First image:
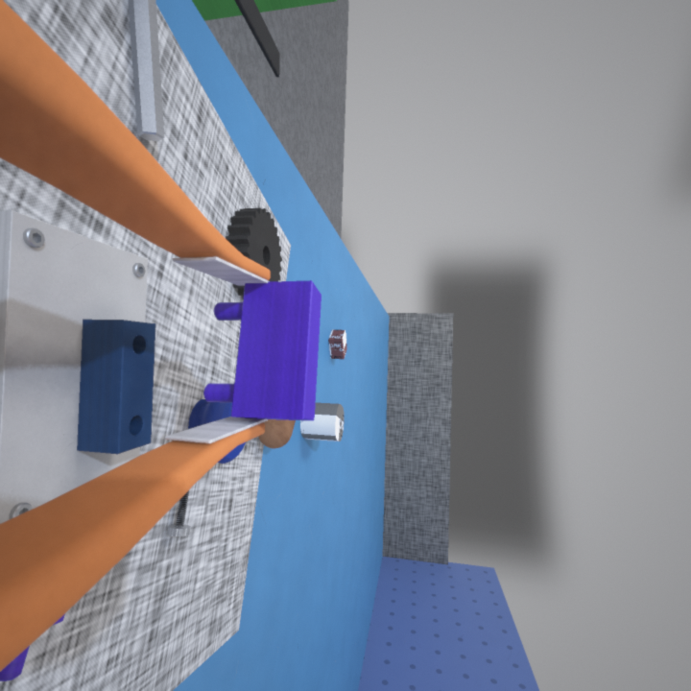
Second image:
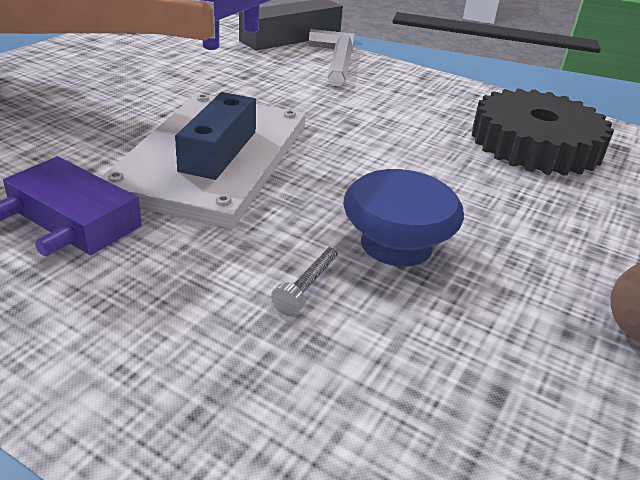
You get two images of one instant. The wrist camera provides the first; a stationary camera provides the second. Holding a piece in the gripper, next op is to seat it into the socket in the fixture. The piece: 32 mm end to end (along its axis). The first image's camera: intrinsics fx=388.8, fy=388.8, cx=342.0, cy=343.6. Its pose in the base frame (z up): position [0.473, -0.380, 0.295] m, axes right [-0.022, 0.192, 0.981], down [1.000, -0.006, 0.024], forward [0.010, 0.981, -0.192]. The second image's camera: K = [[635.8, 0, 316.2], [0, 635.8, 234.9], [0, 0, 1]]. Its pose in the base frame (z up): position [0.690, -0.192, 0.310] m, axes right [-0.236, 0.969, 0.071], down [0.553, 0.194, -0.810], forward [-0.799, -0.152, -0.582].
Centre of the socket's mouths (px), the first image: (138, 385)
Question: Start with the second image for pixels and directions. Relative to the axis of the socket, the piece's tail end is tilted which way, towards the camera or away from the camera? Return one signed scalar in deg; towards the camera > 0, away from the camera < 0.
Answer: -1
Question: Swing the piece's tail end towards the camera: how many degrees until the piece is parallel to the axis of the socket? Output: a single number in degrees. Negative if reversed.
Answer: 1
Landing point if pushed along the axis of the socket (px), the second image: (232, 103)
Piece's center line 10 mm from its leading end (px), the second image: (232, 10)
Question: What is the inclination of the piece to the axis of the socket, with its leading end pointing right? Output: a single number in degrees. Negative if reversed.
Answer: -1
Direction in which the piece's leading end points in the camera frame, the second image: [-0.08, 0.82, 0.56]
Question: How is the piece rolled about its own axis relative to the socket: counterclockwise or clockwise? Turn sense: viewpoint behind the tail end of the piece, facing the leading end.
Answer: Clockwise
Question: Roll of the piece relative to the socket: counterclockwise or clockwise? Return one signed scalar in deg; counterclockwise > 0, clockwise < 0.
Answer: -12
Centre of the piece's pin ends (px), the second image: (232, 39)
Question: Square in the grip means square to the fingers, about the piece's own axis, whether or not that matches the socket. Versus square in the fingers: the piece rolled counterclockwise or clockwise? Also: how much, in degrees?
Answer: Clockwise, 12°
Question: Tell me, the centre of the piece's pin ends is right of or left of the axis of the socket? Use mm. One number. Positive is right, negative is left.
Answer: 5
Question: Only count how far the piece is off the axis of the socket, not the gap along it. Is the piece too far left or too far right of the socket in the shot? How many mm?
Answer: Right, 5 mm
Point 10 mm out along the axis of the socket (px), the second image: (217, 89)
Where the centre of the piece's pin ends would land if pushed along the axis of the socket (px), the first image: (142, 348)
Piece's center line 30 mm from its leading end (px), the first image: (305, 351)
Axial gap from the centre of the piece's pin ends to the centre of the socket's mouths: 25 mm
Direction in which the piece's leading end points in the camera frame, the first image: [-0.98, 0.00, 0.19]
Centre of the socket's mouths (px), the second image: (218, 114)
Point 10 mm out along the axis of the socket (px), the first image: (166, 386)
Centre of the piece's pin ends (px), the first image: (212, 351)
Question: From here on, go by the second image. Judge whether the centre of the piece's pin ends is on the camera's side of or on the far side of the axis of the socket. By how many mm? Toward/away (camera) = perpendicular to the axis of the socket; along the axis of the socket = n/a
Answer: Far side, 10 mm
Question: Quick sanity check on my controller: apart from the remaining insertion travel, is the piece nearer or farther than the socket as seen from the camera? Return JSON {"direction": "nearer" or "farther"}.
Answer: {"direction": "farther"}
